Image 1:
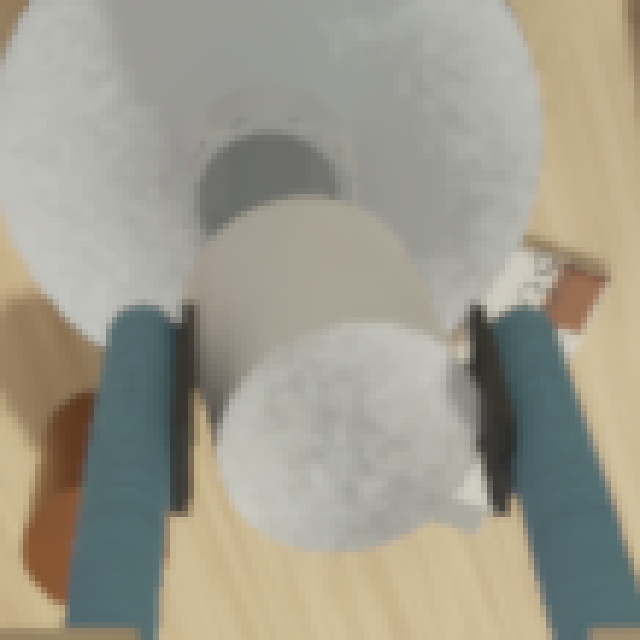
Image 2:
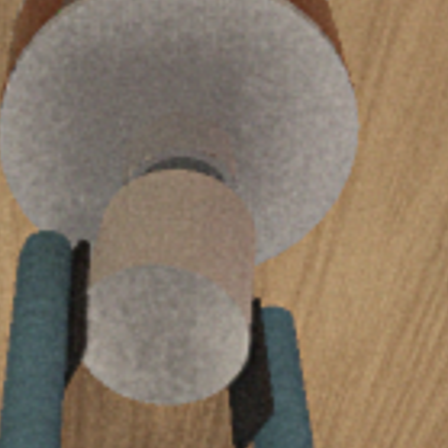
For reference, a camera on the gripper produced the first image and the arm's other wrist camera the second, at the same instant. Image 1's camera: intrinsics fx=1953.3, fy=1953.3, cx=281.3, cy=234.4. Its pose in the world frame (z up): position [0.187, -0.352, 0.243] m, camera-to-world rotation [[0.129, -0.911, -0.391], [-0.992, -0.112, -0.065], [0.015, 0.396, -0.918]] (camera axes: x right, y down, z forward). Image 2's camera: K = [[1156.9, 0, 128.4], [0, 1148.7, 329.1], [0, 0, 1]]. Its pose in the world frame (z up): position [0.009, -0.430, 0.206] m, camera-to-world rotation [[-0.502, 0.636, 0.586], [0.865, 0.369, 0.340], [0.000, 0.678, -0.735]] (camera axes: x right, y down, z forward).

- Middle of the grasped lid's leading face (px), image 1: (298, 303)
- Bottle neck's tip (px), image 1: (269, 200)
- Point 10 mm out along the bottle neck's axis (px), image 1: (269, 236)
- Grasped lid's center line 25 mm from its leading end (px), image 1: (348, 431)
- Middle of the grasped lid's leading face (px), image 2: (178, 237)
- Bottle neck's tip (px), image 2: (180, 195)
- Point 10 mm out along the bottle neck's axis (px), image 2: (182, 231)
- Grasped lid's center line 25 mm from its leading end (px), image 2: (161, 330)
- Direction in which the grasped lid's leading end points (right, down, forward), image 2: [0.13, -0.59, 0.80]
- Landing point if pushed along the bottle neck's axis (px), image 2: (175, 172)
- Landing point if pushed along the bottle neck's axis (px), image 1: (295, 234)
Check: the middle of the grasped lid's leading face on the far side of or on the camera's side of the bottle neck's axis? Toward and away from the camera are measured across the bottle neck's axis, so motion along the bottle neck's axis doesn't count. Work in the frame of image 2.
Camera's side
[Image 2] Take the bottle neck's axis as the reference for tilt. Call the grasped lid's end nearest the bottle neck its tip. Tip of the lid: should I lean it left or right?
Left.
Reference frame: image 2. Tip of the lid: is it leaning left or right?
Right.
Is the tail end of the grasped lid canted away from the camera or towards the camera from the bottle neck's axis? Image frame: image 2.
Towards
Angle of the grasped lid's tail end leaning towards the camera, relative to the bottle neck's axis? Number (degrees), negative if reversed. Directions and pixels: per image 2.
6.5
